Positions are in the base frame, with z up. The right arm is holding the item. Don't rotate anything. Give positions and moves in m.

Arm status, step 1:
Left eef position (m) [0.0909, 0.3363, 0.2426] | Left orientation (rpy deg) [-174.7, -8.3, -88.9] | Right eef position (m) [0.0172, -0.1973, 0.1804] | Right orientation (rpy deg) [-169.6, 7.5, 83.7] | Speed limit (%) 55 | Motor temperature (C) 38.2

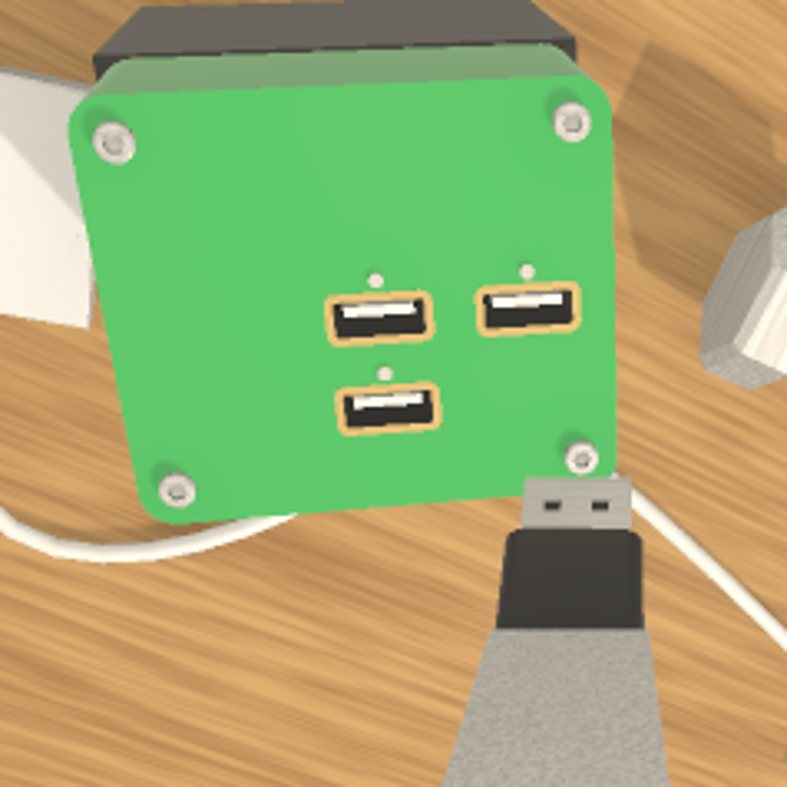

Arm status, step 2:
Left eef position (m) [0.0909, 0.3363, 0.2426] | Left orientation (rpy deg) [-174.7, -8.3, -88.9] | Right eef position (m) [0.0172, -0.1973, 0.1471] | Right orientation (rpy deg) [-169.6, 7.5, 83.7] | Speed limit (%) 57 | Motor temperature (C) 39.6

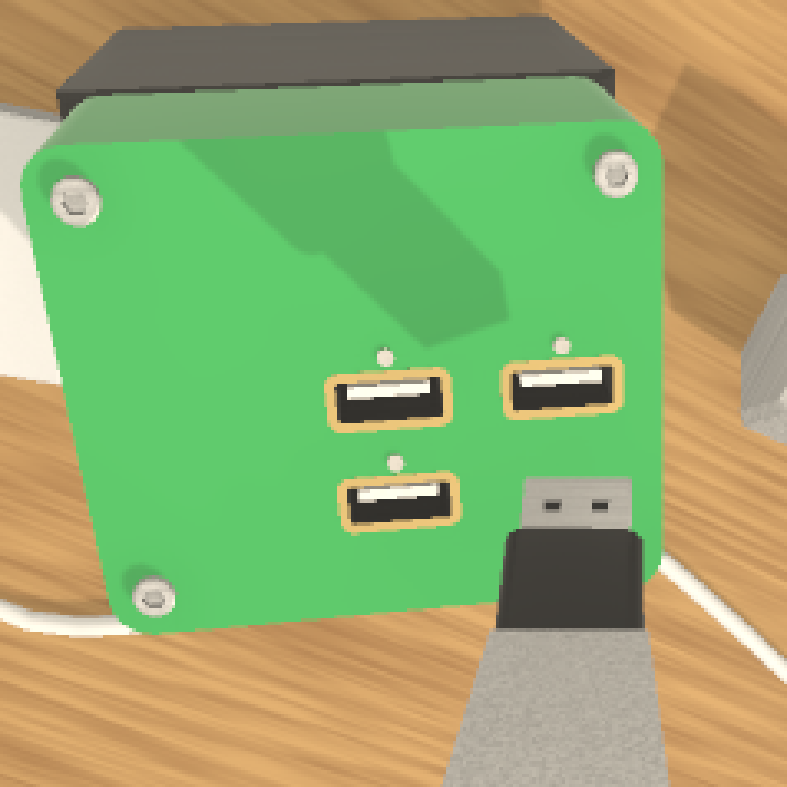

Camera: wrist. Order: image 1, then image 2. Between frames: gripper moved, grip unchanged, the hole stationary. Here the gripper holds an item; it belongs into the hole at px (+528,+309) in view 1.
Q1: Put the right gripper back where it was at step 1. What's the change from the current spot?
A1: [0.0000, 0.0000, 0.0333]

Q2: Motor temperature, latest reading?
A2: 39.6 C

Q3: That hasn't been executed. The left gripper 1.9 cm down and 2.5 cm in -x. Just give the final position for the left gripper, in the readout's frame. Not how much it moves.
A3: [0.0659, 0.3363, 0.2236]
